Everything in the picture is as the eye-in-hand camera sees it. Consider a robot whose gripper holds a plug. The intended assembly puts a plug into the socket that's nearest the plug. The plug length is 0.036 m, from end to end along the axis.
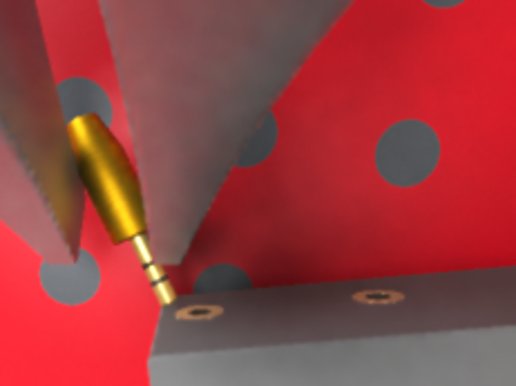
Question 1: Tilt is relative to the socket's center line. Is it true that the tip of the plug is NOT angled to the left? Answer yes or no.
yes

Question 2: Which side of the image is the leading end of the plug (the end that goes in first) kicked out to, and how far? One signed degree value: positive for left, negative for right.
-20°

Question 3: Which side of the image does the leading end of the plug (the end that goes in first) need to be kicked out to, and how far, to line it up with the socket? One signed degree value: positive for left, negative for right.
20°

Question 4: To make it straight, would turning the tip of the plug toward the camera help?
No

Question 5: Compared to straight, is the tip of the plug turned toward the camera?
Yes

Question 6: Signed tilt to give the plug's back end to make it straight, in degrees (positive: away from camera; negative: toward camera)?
-8°

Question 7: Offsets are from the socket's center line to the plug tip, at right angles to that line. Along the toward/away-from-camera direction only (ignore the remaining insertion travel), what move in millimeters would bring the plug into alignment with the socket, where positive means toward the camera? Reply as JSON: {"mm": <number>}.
{"mm": 5.8}

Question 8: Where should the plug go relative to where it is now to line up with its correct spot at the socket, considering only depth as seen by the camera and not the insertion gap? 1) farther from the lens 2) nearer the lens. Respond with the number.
2

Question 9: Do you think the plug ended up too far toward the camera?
No

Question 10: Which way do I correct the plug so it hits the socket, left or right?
right

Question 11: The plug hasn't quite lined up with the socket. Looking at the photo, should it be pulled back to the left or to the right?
It should be pulled back to the right.
